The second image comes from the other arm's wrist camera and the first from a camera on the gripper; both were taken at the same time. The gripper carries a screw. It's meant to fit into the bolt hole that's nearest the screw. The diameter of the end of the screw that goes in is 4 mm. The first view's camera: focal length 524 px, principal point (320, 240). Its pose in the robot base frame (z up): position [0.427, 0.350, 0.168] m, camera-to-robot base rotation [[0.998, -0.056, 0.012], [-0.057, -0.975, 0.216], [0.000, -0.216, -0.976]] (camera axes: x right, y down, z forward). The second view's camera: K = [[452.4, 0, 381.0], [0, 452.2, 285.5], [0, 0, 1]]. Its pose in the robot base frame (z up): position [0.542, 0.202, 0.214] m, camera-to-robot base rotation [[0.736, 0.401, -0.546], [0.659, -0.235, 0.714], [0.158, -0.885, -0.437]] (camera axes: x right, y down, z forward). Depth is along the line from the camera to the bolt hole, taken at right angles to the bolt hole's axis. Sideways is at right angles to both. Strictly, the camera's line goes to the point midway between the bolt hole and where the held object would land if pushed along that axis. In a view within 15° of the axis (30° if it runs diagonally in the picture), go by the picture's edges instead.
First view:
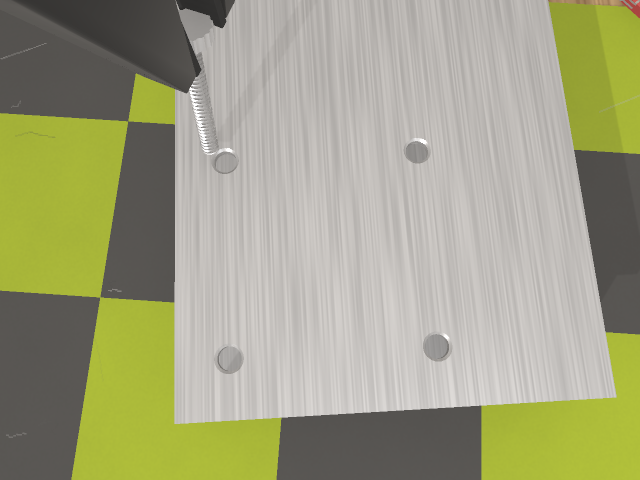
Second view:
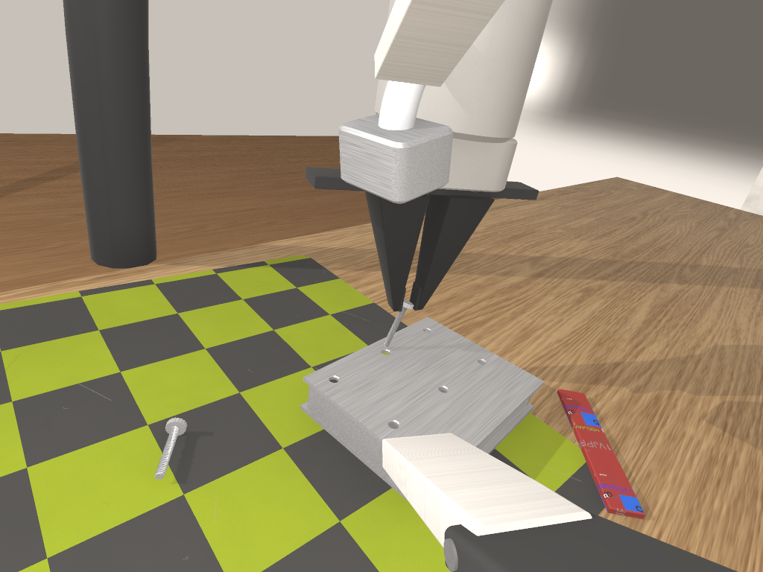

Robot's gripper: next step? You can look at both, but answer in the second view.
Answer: Swing the screw's top 14° to the left and 16° toward the viewer, pivoting on its bottom. Move the screw 1 mm to the right and 3 mm toward the viewer. Then guide it straight in.
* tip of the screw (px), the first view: (210, 149)
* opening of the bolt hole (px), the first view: (225, 161)
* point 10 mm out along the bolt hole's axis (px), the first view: (216, 143)
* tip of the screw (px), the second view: (385, 345)
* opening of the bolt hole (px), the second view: (386, 352)
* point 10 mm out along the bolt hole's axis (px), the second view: (388, 338)
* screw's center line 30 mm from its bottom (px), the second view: (406, 303)
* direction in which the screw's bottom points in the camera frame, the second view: [-0.42, 0.89, 0.18]
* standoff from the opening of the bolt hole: 2 mm
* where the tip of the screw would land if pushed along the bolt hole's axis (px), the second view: (384, 348)
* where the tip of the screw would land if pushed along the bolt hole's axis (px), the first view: (212, 152)
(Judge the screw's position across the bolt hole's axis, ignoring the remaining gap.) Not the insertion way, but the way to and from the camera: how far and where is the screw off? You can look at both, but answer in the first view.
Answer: 3 mm too far from the camera
